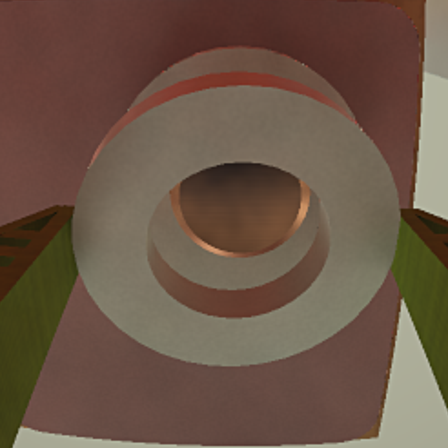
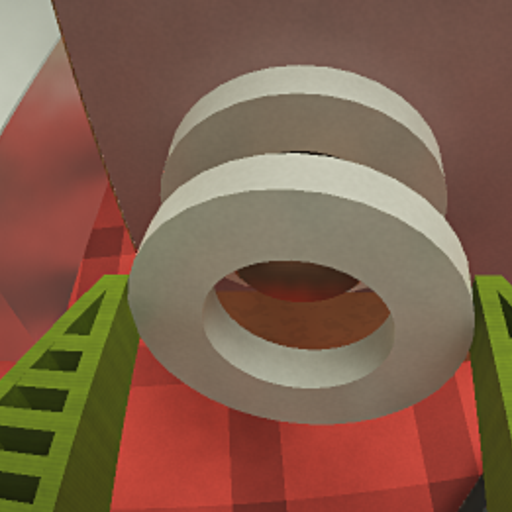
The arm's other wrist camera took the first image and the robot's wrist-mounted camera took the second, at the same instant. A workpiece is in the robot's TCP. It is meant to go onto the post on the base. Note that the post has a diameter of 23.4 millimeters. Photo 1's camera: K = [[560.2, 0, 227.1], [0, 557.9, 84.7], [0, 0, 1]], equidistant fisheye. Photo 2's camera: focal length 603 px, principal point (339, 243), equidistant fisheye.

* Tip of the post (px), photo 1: (240, 197)
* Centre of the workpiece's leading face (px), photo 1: (235, 221)
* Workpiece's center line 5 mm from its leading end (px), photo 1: (238, 237)
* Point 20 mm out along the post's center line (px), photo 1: (243, 246)
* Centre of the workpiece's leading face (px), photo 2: (303, 292)
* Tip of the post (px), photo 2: (300, 264)
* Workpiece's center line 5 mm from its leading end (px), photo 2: (299, 318)
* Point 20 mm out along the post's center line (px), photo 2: (294, 381)
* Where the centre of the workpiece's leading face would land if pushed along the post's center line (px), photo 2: (304, 257)
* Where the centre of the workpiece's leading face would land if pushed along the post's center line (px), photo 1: (235, 207)
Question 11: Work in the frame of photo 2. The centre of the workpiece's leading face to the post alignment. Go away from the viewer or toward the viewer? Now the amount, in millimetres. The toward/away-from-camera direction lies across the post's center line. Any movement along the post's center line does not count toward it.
Away, 2 mm
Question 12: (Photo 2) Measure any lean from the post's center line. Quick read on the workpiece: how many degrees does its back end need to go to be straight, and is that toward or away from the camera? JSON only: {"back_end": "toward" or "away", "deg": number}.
{"back_end": "away", "deg": 8}
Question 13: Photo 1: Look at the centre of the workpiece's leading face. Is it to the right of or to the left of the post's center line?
Left
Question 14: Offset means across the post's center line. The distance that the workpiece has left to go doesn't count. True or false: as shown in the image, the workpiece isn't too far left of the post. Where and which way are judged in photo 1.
False
